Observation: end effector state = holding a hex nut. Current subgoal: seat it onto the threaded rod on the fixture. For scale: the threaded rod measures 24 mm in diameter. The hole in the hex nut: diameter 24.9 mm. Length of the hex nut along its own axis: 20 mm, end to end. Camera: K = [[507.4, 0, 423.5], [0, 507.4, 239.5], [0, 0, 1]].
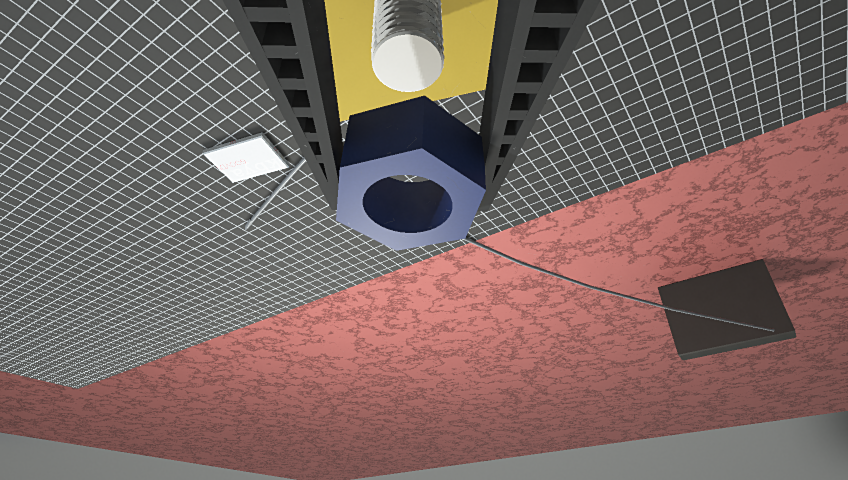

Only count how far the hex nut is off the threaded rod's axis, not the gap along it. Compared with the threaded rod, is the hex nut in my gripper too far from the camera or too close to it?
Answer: It's too far from the camera.

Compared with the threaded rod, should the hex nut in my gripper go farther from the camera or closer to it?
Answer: It should go closer to the camera.

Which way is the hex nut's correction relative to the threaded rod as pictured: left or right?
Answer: Left

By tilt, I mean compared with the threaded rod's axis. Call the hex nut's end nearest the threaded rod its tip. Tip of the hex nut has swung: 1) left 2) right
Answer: 2

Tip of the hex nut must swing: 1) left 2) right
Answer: 1

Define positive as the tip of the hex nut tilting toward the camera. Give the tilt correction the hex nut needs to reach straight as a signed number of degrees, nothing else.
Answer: 3

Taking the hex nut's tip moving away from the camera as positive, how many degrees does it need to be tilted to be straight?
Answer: -3°
